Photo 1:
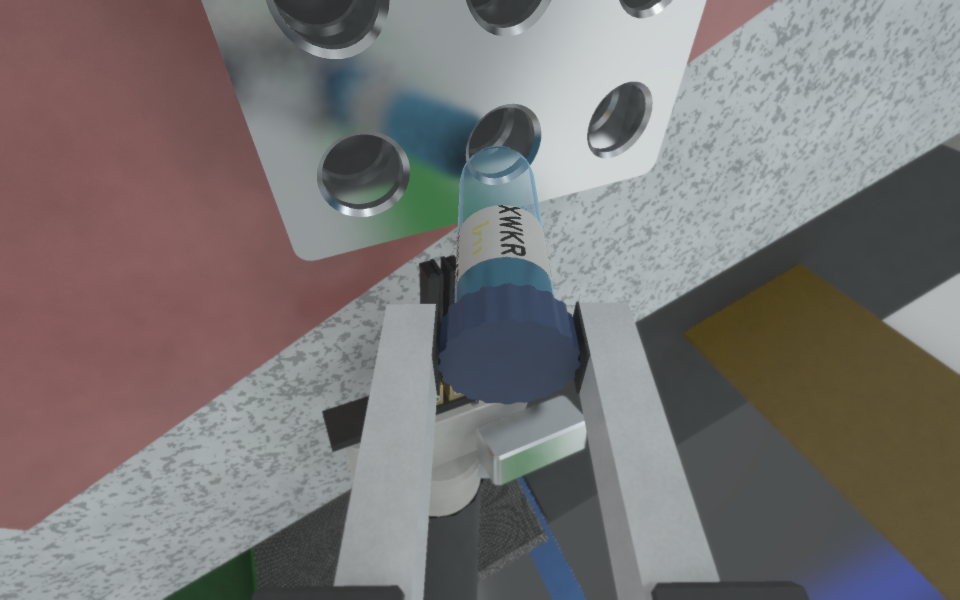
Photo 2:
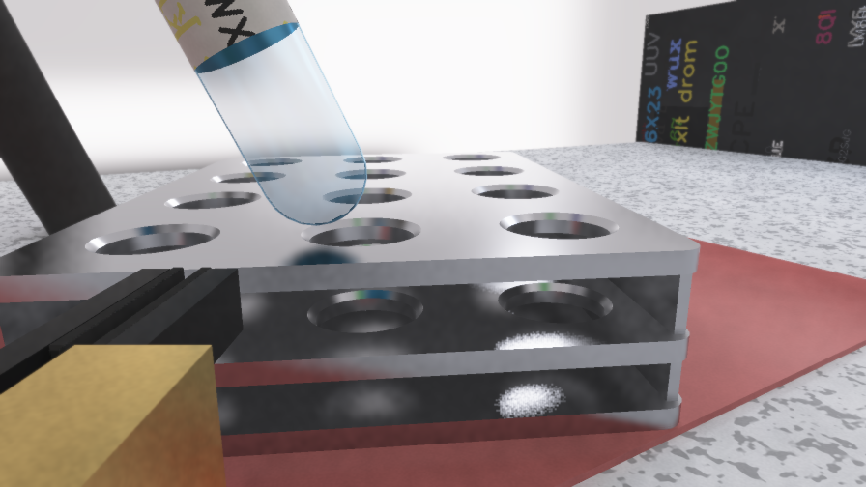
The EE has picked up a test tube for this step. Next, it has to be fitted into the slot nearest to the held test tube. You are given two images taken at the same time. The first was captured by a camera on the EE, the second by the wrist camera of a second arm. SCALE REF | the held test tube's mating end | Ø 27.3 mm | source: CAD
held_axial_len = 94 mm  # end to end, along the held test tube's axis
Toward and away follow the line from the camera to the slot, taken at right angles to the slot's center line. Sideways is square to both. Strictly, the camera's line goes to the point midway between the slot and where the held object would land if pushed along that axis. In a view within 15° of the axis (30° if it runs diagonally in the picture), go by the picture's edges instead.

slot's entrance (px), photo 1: (504,146)
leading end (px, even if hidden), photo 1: (495,166)
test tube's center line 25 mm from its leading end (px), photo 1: (498,203)
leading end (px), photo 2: (338,218)
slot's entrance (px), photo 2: (362,230)
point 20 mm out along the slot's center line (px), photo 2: (358,157)
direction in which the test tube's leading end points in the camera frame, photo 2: [0.42, 0.86, 0.28]
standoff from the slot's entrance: 4.7 mm
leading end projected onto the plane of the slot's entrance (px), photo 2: (339,235)
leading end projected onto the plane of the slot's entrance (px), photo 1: (490,161)
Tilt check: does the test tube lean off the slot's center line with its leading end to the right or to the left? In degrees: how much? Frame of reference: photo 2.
24° right
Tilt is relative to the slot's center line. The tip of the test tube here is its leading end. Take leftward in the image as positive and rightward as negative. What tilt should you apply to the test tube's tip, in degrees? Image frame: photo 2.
24°
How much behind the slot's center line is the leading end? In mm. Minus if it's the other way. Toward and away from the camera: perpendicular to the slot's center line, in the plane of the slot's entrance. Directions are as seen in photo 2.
-4.3
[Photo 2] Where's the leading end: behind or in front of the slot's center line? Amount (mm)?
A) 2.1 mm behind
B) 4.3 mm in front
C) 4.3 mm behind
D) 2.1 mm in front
B
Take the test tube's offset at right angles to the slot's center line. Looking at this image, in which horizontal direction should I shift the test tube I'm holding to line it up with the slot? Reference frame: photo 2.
To the right.
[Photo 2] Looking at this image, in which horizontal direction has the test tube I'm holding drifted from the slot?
To the left.
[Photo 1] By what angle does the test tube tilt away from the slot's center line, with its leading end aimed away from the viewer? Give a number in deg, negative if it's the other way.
16
